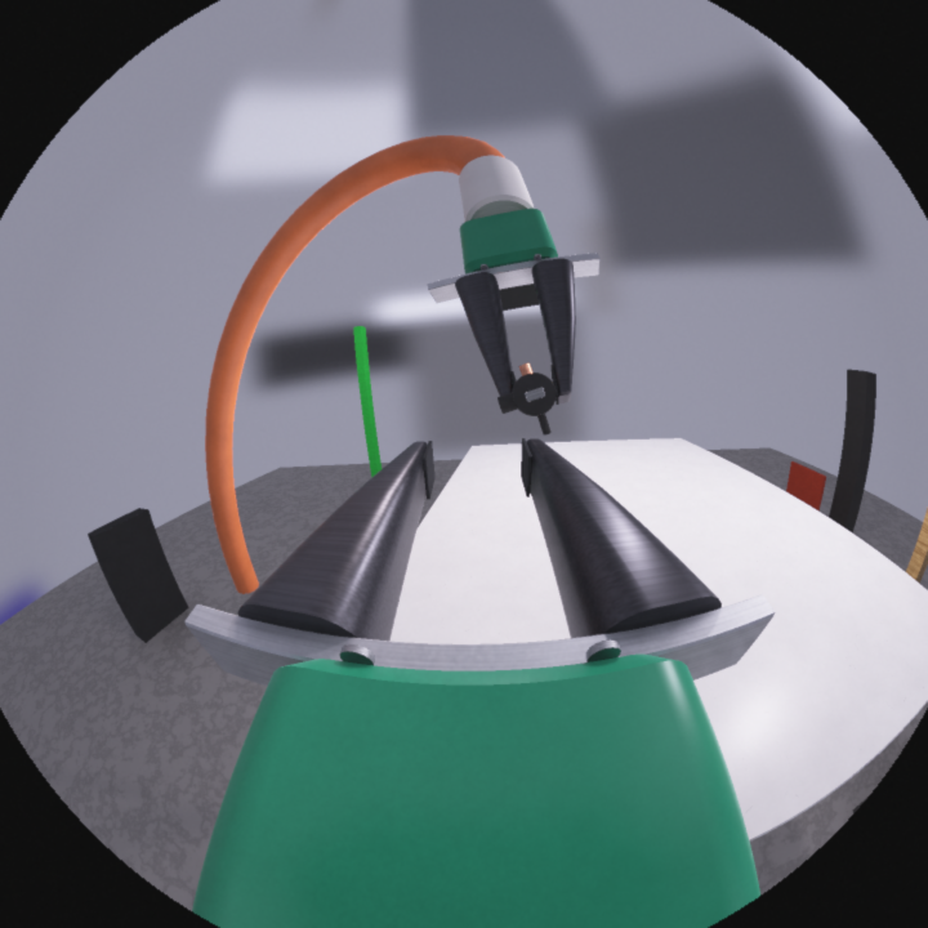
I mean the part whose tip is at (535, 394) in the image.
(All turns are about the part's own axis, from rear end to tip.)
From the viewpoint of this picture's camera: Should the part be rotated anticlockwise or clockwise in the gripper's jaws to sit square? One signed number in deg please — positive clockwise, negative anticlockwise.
10

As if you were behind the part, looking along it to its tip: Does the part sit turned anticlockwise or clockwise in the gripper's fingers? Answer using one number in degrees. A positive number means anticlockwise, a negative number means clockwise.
-10

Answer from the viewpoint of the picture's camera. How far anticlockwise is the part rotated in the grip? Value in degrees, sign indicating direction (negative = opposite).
10
